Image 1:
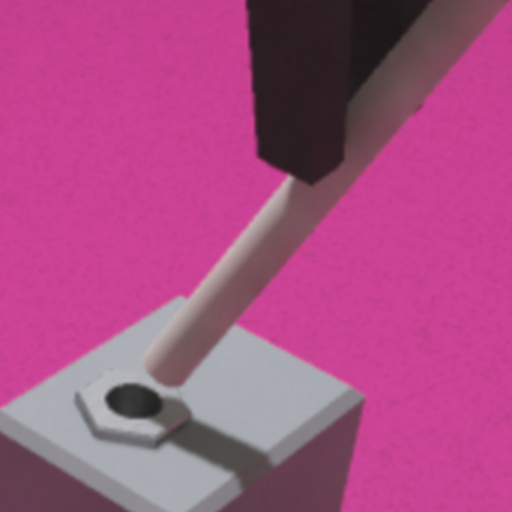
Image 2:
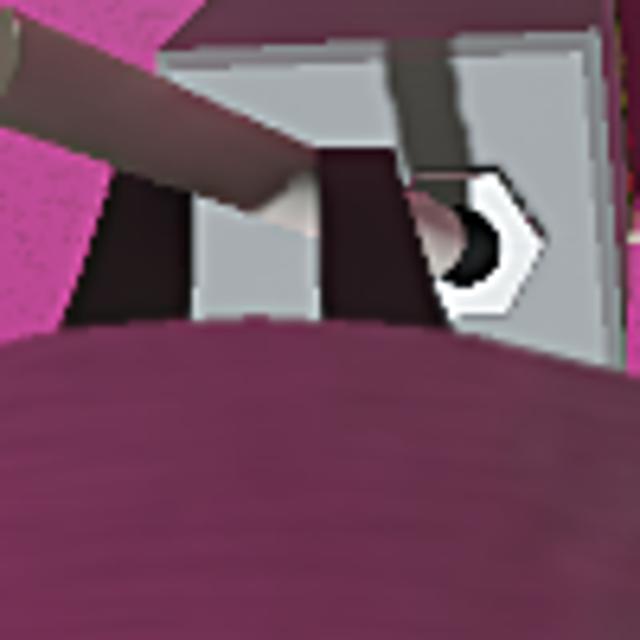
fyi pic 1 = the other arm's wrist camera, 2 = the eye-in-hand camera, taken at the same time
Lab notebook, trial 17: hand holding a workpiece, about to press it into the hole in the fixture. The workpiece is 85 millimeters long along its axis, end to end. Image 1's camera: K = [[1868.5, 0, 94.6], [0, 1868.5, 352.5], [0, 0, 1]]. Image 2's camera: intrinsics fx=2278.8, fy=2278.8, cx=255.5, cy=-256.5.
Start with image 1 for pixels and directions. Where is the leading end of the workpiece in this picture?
x=164, y=368
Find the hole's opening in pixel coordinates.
x=134, y=401
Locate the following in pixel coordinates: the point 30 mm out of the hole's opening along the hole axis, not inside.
x=160, y=197
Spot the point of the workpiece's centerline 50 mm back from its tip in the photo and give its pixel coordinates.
x=401, y=83
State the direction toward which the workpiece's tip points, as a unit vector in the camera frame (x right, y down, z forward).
[-0.49, 0.62, 0.61]
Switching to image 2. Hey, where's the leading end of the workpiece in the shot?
x=429, y=239
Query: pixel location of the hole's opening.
x=460, y=246
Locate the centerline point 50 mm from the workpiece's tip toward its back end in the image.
x=215, y=152
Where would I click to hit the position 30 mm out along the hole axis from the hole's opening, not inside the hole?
x=426, y=366
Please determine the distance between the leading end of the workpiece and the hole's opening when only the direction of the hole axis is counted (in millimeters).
5.4 mm
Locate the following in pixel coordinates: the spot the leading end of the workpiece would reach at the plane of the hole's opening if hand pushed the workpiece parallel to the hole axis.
x=435, y=220
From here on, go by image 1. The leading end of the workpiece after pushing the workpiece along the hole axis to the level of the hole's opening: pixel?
x=159, y=403
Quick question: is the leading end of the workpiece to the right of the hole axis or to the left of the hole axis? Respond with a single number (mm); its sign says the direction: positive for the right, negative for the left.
3.2
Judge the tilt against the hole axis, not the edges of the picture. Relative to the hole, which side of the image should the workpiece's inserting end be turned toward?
Right
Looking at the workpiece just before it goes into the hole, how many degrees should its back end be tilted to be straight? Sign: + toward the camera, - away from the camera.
-5°
